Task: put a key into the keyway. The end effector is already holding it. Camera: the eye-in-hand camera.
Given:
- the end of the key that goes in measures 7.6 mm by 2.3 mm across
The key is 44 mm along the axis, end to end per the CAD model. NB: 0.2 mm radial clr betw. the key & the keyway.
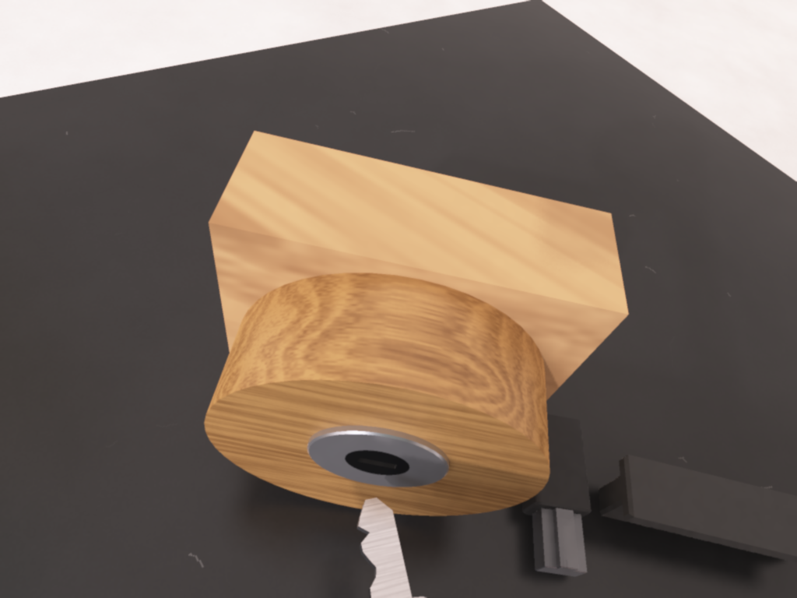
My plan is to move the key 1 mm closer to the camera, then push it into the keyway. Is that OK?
Not yet. Tilt the key's tail end 21.2 deg left, pivoting on its tip. Then make that move, and guide it straight in.
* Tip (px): [370, 500]
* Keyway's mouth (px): [377, 463]
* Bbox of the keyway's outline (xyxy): [357, 457, 397, 468]
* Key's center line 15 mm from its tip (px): [386, 582]
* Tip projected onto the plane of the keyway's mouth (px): [375, 465]
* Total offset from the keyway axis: 1 mm
